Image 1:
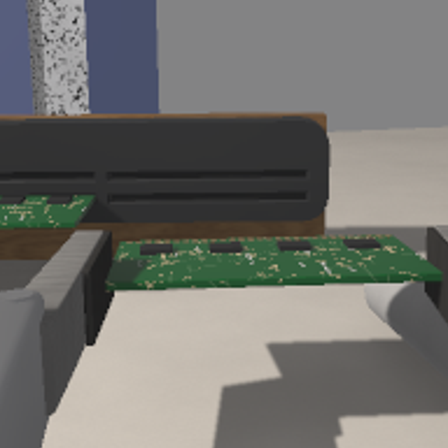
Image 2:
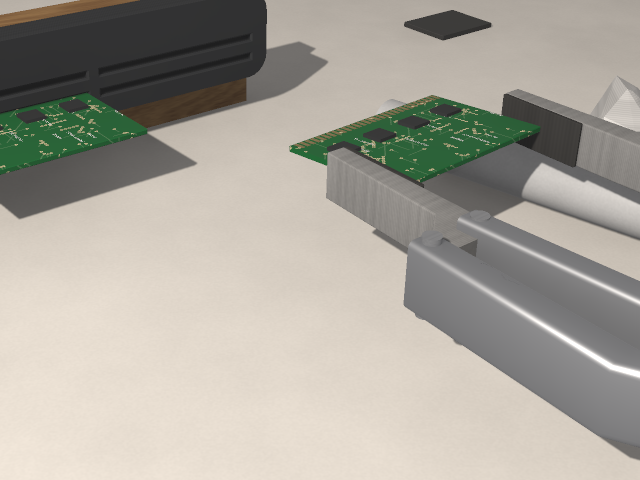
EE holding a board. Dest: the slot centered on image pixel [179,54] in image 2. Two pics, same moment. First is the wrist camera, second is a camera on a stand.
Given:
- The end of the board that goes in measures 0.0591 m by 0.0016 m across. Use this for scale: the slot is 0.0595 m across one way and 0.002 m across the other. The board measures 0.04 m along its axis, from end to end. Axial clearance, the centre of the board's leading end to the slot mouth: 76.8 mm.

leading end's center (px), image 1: (257, 241)
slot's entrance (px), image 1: (207, 175)
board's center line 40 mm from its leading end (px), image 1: (275, 281)
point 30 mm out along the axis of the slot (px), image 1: (205, 195)
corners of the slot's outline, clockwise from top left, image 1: (110, 173), (304, 171), (304, 178), (110, 179)
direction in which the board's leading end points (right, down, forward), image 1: [-0.06, -0.17, 0.98]
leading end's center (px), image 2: (364, 121)
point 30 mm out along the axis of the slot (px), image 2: (233, 80)
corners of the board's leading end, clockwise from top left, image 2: (291, 144), (429, 95), (429, 100), (291, 150)
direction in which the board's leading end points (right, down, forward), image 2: [-0.69, -0.31, 0.65]
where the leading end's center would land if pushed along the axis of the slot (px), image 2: (210, 49)
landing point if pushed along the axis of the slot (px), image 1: (249, 178)
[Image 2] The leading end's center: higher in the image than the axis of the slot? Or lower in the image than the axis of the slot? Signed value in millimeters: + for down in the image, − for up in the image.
-6.0
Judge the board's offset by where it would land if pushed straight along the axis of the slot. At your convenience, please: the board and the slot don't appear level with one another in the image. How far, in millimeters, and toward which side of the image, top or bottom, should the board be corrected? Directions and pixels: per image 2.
Toward the bottom, 6.0 mm
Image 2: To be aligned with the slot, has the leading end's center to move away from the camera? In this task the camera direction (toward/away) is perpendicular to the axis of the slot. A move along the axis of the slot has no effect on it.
no
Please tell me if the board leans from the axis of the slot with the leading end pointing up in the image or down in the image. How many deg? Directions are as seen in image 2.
down, 5°
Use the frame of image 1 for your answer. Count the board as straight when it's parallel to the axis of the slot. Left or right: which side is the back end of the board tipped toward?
Right
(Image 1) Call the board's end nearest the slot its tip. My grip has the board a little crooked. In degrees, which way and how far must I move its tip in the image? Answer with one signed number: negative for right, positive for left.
-3°
